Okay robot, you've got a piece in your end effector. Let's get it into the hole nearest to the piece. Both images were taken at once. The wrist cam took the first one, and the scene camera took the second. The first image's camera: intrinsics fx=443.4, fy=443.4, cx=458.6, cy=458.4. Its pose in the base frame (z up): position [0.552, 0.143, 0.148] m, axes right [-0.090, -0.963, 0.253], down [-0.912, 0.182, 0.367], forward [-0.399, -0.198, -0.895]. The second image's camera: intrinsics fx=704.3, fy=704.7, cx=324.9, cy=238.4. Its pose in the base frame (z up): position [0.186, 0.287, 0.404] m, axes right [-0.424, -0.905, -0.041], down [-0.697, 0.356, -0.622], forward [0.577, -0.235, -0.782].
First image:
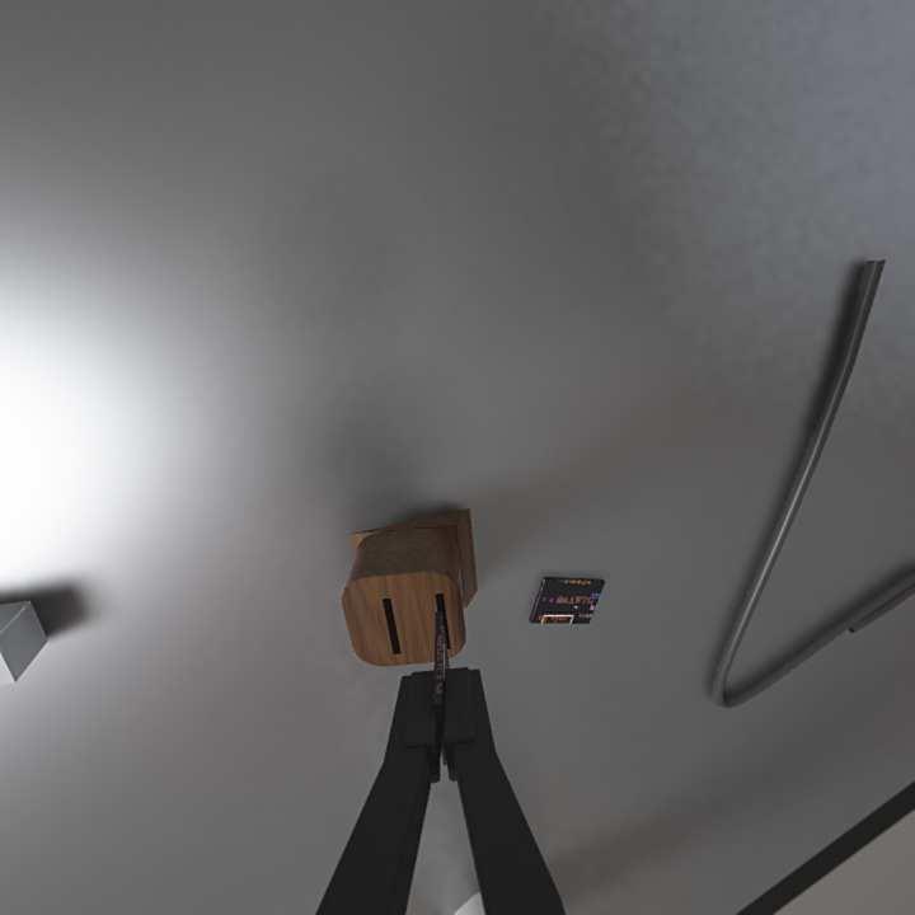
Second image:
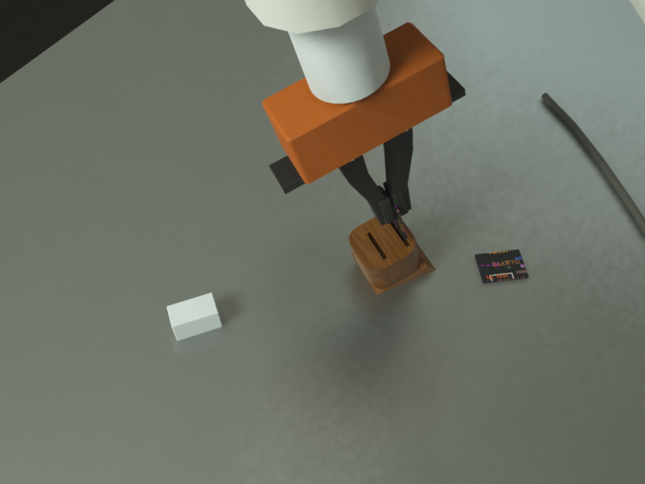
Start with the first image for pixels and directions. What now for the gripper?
It's lined up and straight, so push it straight in.
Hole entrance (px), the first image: (443, 622)
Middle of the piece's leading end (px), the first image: (442, 640)
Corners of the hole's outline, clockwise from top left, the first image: (435, 594), (443, 593), (450, 649), (442, 649)
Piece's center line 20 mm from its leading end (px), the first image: (442, 695)
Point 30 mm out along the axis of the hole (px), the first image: (443, 702)
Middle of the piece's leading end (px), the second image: (397, 227)
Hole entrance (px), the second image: (399, 233)
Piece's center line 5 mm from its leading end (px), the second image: (396, 223)
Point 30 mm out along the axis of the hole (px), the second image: (392, 208)
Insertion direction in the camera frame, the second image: [0.24, 0.53, 0.81]
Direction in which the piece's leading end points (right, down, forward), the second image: [0.24, 0.53, 0.81]
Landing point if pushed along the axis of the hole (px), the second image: (399, 233)
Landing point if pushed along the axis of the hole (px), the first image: (442, 622)
